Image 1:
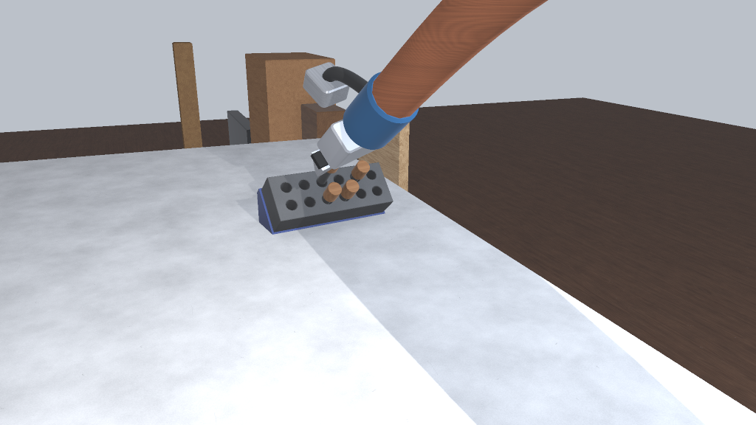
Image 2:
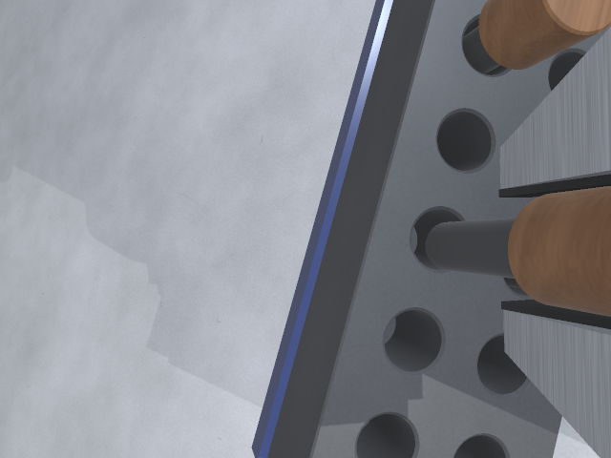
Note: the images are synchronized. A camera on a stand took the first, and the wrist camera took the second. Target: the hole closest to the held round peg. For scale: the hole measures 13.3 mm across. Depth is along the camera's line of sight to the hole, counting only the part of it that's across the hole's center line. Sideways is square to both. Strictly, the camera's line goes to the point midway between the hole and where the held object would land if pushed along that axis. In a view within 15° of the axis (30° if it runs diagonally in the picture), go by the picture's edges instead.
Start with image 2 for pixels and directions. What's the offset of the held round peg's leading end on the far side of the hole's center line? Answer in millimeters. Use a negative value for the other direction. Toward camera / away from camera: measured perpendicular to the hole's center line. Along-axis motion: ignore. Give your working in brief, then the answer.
Image 2: leading end at [445, 246], hole at [440, 239]
Image 1: leading end at [321, 180], hole at [321, 181]
Let g be the gap along the axis, d the offset away from image 2's camera, and s the offset downward in image 2
s ≈ 1.4 mm
In image 2 it looks 0.9 mm out along the axis: 0.45 g + 0.89 d - 0.01 s = 0.9
In image 1 it looks 0.7 mm out along the axis: 0.54 g - 0.39 d - 0.75 s = 0.7
Solving: g = 2.9 mm, d = -0.4 mm
Answer: -0.4

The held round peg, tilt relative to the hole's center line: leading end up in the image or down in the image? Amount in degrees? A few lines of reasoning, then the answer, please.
Leading end at [445, 246]
30 mm back along its center line: [534, 248]
If it were straight, that would be at [535, 248]
The difference has a component of 0.5 px down in the image
At about 6.33 px/mm, that's 0.5 / 6.33 = 0.1 mm
Its back end leans asin(0.1 / 30) = 0° that way
Answer: 0 deg

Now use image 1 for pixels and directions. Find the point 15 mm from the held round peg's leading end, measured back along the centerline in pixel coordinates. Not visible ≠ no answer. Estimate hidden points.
[325, 175]

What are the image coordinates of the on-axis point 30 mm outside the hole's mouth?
[329, 170]

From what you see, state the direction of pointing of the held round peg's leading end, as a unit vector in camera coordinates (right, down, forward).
[-0.38, 0.40, 0.83]

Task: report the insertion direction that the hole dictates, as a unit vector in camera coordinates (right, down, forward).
[-0.38, 0.40, 0.83]

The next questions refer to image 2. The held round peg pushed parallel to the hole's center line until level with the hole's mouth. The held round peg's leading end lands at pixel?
[438, 245]

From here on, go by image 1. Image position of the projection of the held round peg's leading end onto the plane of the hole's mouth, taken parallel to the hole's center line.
[320, 182]
